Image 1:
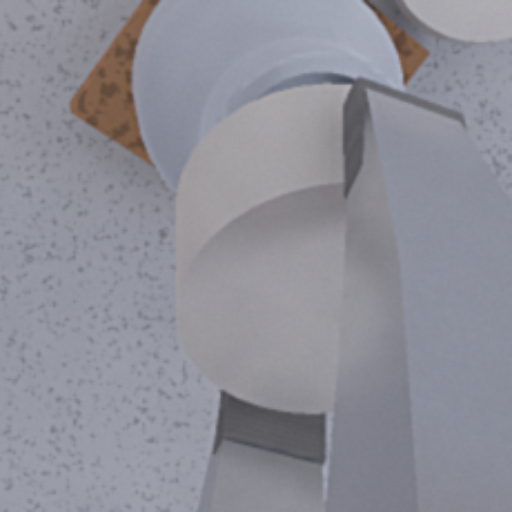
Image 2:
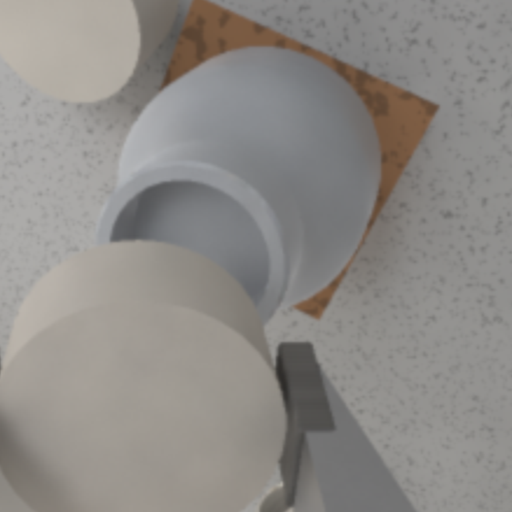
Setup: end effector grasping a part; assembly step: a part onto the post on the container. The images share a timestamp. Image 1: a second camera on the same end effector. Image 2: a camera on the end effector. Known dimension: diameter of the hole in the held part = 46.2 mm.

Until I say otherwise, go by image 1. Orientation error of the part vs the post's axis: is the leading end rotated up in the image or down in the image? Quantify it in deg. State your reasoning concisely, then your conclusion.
Leading end at (320, 204)
20 mm back along its center line: (334, 284)
If it were straight, that would be at (349, 248)
The difference has a component of 37.5 px down in the image
At about 5.85 px/mm, that's 37.5 / 5.85 = 6.4 mm
Its tail end leans asin(6.4 / 20) = 19° that way, so its leading end points up in the image
Answer: 19 deg up

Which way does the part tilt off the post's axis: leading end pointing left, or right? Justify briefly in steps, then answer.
Leading end at (320, 204)
20 mm back along its center line: (334, 284)
If it were straight, that would be at (349, 248)
The difference has a component of 13.2 px left
At about 6.22 px/mm, that's 13.2 / 6.22 = 2.1 mm
Its tail end leans asin(2.1 / 20) = 6° that way, so its leading end points right
Answer: Right

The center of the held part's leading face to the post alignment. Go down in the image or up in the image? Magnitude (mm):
2.4 mm down
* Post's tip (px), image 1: (317, 159)
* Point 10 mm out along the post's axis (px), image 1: (329, 174)
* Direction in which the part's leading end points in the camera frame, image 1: [-0.13, -0.63, 0.77]
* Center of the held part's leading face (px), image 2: (137, 358)
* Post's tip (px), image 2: (187, 261)
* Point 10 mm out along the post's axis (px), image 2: (173, 278)
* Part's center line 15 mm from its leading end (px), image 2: (137, 399)
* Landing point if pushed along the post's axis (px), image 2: (186, 291)
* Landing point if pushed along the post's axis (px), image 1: (283, 151)
